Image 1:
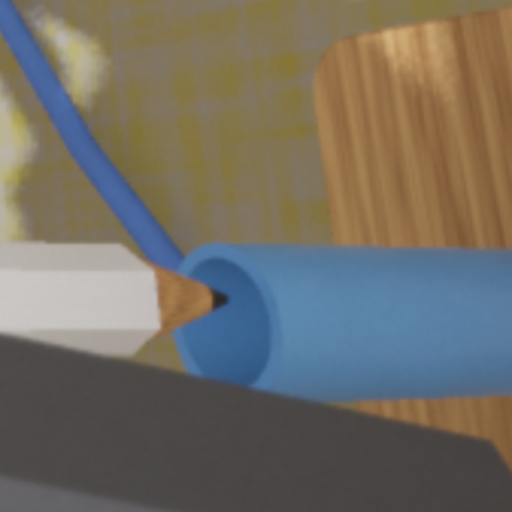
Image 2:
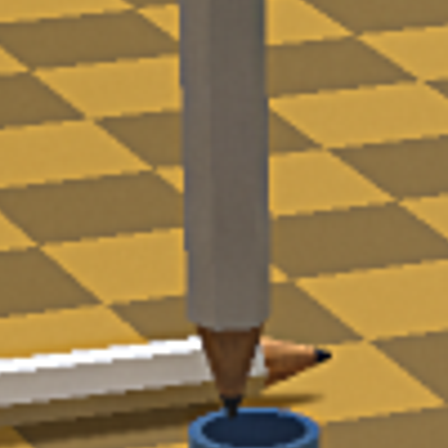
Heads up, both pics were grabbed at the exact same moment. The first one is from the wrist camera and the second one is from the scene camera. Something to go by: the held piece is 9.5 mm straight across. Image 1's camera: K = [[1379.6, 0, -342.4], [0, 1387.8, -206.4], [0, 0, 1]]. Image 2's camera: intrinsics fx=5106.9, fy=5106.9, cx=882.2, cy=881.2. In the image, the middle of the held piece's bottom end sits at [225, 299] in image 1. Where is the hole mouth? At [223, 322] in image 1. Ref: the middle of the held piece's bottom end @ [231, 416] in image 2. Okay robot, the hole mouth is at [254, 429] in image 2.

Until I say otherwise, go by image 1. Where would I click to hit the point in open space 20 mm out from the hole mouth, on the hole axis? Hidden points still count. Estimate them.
[51, 323]
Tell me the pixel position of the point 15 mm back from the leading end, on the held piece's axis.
[97, 299]
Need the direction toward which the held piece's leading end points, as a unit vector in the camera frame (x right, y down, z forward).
[0.93, 0.13, 0.35]
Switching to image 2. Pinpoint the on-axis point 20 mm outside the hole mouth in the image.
[250, 258]
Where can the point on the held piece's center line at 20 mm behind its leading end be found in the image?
[227, 245]
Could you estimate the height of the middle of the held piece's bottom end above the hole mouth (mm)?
1.1
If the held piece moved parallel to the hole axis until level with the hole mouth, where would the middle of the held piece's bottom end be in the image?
[231, 426]
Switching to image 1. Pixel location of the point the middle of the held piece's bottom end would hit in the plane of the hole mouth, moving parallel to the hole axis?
[234, 299]
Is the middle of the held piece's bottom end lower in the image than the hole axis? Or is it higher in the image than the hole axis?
higher
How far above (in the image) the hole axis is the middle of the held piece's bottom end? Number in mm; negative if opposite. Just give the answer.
2.1
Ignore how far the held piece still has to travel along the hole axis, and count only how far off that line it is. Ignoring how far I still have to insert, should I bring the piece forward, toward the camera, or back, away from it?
I should bring it back.
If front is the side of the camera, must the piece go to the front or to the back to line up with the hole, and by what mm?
To the back, 1.8 mm.
